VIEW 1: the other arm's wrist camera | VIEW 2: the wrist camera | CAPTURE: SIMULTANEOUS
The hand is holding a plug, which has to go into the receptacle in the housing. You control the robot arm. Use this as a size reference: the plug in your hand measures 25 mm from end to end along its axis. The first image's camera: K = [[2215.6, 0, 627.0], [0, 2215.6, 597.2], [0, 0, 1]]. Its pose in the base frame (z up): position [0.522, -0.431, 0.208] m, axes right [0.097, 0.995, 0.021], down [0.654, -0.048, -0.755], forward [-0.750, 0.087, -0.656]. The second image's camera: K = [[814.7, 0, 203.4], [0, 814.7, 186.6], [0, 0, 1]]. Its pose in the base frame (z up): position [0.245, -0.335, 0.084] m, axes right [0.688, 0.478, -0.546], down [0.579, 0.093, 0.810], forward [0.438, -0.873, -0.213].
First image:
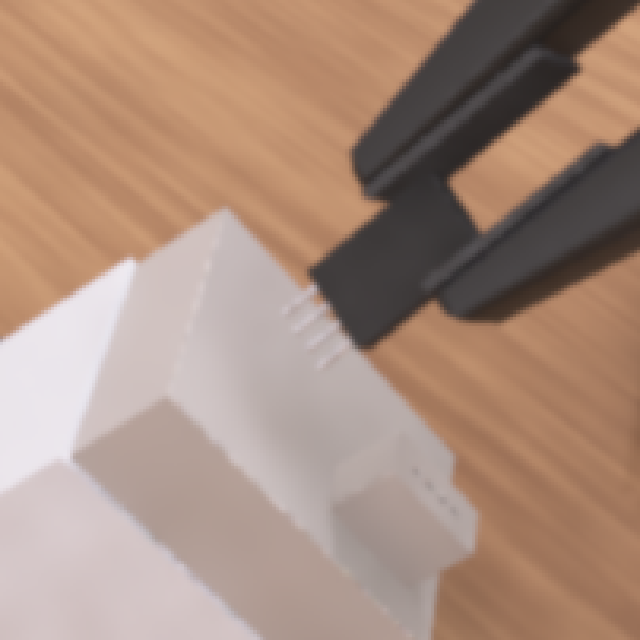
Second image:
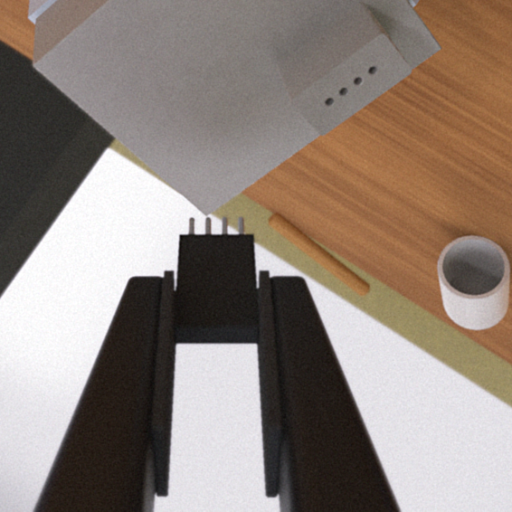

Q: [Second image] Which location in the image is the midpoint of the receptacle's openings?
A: (351, 86)
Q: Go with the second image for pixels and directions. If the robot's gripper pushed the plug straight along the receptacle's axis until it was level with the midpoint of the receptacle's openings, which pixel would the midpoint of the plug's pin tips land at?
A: (214, 208)
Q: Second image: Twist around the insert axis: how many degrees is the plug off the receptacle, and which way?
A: 38.7°, clockwise
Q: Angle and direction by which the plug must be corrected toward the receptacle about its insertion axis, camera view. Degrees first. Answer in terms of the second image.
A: 38.7° counterclockwise
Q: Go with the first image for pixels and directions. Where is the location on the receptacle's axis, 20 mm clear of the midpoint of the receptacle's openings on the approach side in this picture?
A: (566, 420)
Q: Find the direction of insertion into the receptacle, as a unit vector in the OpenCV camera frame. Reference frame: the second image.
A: [-0.13, -0.61, 0.78]
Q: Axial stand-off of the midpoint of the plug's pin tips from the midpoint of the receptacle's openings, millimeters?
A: 3 mm
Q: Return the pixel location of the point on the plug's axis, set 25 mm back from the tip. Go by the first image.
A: (461, 210)
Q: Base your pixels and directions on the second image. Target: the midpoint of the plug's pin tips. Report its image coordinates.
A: (216, 219)
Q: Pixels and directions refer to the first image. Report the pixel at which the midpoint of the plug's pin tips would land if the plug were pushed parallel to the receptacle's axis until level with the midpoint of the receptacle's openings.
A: (284, 351)
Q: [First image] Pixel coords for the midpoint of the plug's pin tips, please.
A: (302, 340)
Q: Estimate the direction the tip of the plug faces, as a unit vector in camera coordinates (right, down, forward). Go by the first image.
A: [-0.77, 0.55, 0.33]
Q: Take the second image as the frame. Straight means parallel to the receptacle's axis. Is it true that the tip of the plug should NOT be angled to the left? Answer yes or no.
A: no
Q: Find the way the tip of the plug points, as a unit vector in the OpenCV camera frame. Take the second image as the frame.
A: [0.01, -0.57, 0.82]
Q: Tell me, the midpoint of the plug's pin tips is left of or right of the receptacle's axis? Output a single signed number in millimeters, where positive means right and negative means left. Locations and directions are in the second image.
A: -26
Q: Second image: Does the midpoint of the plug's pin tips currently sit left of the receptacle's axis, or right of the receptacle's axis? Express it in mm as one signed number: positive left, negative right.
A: 26
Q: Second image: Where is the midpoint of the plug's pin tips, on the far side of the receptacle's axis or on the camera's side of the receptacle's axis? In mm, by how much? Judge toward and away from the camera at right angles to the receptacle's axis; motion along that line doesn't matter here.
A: Far side, 13 mm
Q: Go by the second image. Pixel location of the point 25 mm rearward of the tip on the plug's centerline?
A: (216, 335)
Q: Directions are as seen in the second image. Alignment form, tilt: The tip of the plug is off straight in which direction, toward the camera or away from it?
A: The tip is off straight by 5.4° away from the camera.
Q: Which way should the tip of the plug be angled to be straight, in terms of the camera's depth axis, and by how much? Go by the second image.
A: Toward the camera, 5.4°
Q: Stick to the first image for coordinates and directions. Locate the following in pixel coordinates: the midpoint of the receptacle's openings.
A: (436, 492)
